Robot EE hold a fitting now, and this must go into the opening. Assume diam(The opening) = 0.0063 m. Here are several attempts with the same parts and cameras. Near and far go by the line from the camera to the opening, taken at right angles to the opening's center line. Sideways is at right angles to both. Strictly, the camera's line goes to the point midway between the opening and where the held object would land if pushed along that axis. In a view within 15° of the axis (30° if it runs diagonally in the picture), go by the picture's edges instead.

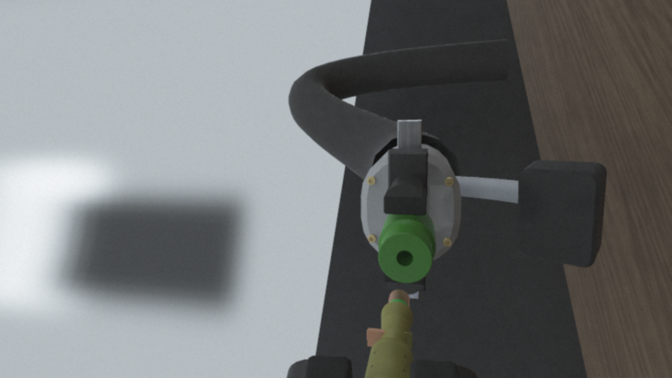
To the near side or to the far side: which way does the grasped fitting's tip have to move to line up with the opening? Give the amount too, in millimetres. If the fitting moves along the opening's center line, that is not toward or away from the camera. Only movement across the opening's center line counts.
0 mm
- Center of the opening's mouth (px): [404, 258]

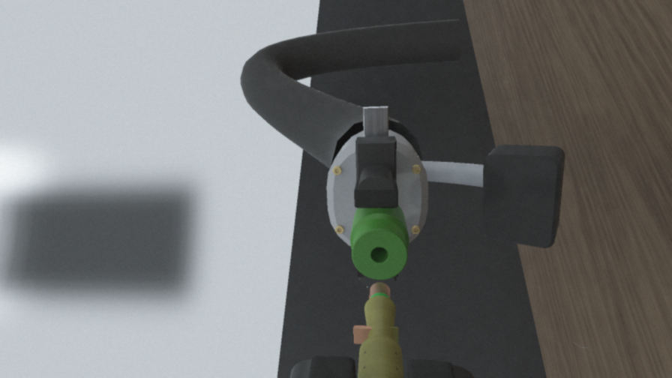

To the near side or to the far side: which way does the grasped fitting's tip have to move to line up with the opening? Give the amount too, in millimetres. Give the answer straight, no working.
0 mm
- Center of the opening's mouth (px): [379, 255]

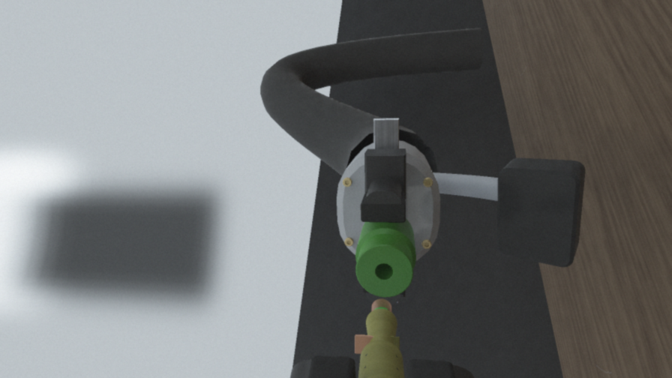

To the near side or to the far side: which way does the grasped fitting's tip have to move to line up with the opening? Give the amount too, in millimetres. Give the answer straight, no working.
2 mm to the near side
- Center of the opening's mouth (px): [384, 271]

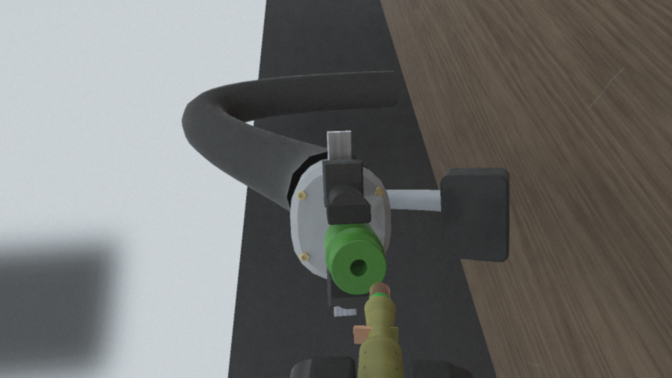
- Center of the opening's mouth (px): [359, 268]

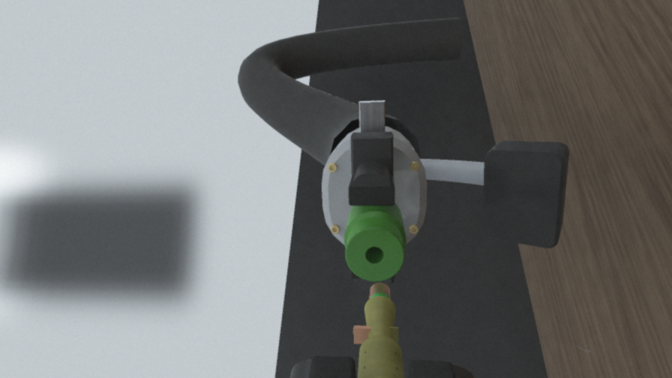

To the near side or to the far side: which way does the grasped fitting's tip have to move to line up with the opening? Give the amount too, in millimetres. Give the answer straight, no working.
3 mm to the near side
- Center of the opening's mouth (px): [374, 255]

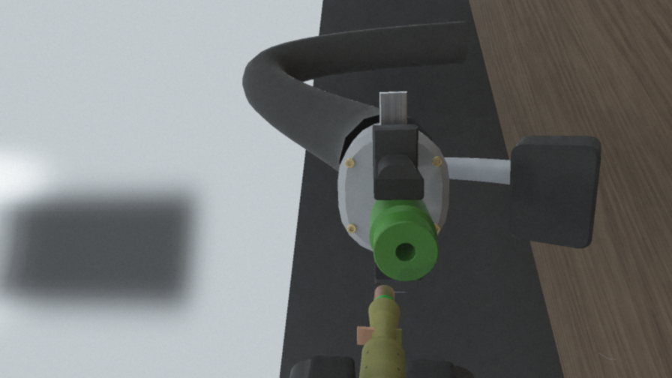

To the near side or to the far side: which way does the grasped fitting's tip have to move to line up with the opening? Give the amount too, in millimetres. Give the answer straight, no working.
9 mm to the near side
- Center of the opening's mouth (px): [405, 252]

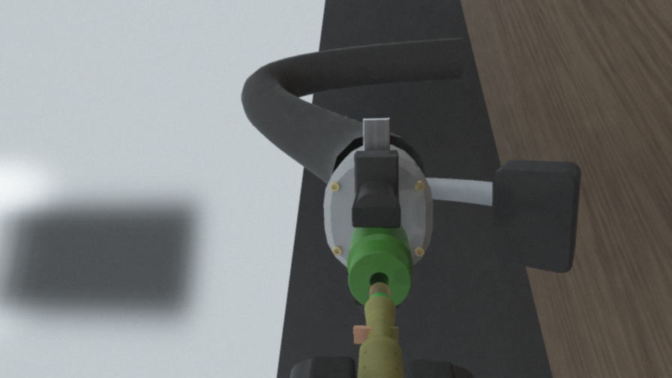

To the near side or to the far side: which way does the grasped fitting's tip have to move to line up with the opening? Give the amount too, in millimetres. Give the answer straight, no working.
1 mm to the far side
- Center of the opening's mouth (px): [379, 281]

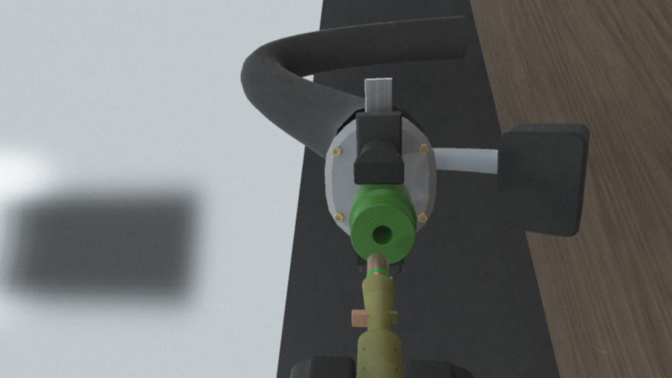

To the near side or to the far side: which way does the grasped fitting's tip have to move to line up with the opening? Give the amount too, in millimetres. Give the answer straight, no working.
4 mm to the near side
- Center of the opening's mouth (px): [382, 235]
